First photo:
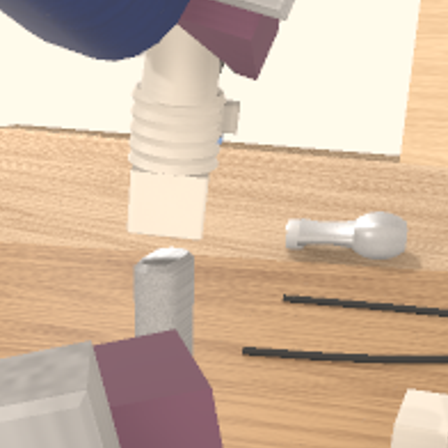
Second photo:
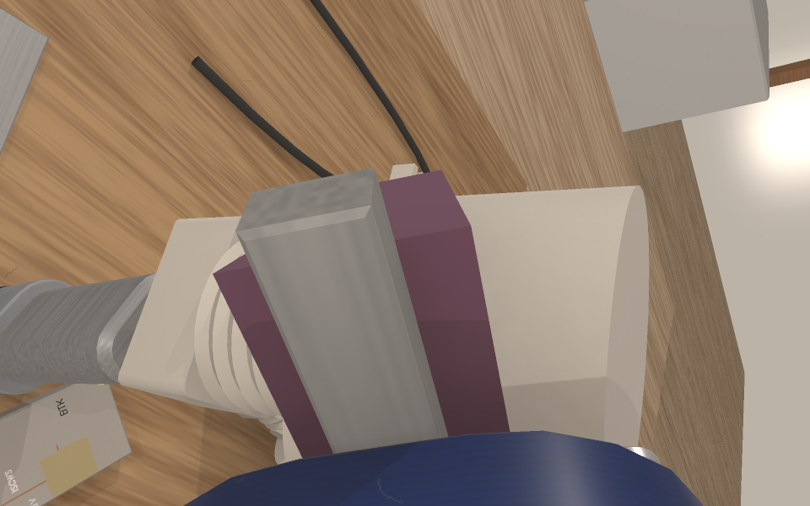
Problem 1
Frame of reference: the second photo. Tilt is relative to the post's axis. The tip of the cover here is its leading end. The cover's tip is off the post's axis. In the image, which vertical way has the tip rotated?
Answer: Up
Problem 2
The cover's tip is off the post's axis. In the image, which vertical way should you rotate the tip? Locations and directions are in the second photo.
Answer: Down
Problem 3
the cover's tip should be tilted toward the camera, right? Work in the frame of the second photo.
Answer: no
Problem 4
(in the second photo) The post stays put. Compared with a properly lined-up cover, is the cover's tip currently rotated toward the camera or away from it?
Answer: The tip is rotated 4° toward the camera.
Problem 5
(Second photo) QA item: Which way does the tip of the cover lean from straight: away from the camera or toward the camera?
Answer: The tip leans 4° toward the camera.
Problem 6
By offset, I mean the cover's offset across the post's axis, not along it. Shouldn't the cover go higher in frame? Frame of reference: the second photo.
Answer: No
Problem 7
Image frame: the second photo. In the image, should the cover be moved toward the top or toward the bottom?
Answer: Bottom
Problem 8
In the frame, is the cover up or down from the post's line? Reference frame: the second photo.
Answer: It's up from the line in the frame.
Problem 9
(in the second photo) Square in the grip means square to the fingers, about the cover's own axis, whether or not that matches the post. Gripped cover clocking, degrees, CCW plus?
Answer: +31°
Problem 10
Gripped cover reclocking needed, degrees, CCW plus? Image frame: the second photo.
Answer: -31°
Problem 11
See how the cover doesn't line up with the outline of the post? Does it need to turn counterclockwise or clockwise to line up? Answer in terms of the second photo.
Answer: clockwise
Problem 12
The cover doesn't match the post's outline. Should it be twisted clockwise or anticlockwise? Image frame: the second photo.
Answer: clockwise
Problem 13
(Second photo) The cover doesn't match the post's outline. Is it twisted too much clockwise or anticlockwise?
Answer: anticlockwise
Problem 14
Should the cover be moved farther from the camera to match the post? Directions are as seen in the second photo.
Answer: No
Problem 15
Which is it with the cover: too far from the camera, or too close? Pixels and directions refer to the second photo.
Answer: Too far from the camera, 1.7 mm.
